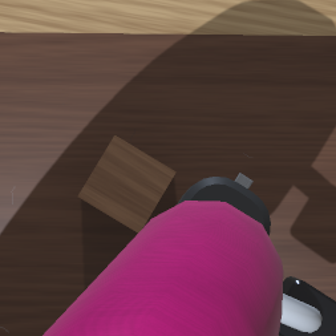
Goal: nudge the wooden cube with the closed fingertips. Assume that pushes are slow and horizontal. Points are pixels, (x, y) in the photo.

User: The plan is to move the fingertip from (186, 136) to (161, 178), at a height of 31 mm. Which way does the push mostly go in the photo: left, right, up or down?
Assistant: down

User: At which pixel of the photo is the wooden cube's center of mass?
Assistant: (127, 185)

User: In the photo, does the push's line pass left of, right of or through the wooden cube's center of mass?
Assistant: Right of it

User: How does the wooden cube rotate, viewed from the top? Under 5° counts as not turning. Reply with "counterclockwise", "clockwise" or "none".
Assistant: clockwise
